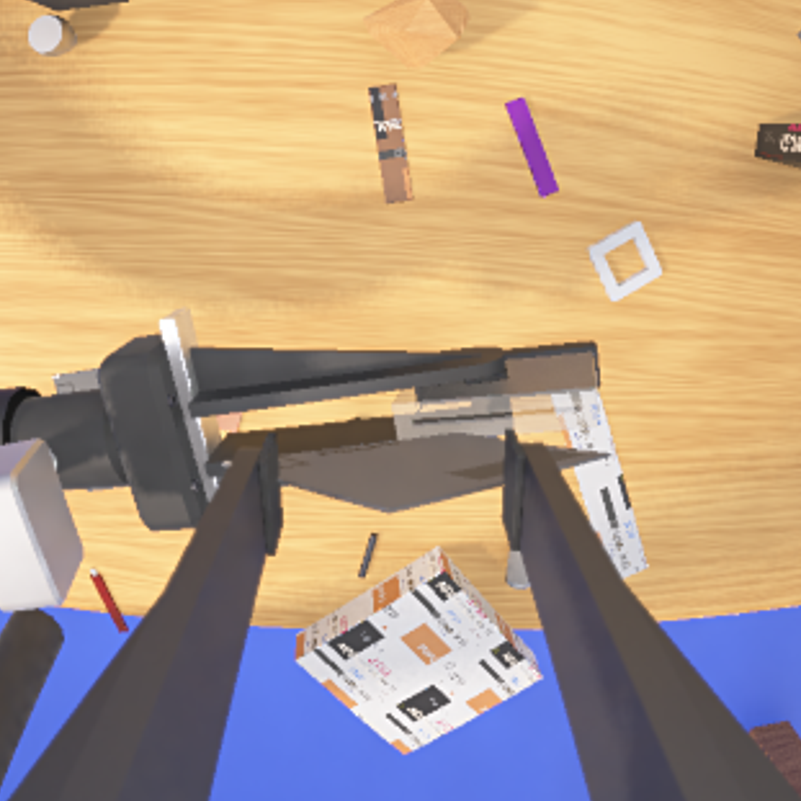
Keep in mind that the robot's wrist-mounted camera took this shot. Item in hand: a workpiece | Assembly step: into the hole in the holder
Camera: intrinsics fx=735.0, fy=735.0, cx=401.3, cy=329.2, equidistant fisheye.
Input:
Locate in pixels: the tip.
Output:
(529, 443)
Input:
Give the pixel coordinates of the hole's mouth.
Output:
(494, 416)
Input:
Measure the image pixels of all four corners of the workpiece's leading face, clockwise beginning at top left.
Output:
(460, 432), (607, 452), (607, 455), (460, 435)
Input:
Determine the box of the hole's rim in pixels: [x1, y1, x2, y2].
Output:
[415, 407, 575, 424]
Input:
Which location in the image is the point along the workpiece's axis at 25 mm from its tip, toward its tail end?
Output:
(476, 453)
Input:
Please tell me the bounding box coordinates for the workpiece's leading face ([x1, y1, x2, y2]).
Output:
[460, 432, 607, 455]
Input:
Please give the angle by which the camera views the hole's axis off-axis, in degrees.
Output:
24
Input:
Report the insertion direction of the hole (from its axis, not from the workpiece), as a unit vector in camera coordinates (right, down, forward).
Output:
[0.22, -0.28, 0.93]
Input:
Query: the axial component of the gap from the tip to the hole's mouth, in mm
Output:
24.6
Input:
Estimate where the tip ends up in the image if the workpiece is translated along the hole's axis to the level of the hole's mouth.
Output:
(534, 411)
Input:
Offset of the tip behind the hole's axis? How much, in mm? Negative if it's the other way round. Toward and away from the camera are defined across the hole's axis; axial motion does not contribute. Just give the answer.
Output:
-4.6
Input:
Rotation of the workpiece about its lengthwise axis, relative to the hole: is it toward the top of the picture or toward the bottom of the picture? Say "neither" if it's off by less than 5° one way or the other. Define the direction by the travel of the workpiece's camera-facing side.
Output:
neither
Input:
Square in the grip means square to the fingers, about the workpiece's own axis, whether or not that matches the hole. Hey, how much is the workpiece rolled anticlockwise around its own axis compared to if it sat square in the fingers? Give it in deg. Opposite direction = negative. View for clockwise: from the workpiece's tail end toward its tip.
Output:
-4
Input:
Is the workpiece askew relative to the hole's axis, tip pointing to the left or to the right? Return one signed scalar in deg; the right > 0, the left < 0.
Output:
+33
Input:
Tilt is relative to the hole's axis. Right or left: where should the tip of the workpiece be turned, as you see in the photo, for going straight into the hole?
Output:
left
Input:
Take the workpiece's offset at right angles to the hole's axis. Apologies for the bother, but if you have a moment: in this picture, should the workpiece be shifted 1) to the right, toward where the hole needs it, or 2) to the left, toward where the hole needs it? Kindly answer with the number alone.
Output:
2
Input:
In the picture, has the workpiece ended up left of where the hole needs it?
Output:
No
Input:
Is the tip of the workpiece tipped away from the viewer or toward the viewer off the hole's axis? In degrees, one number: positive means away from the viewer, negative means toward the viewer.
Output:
+10
